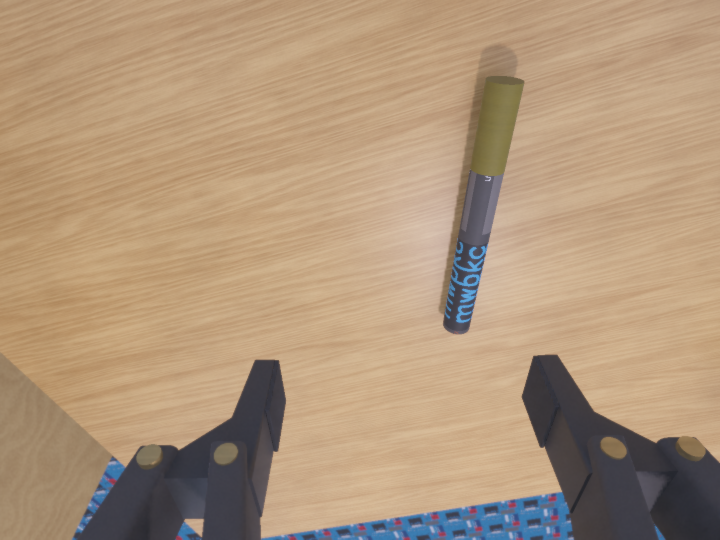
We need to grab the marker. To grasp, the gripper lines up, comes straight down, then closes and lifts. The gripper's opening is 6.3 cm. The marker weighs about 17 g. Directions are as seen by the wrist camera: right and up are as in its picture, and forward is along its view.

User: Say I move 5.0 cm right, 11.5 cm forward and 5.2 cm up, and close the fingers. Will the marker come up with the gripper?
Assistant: Yes.
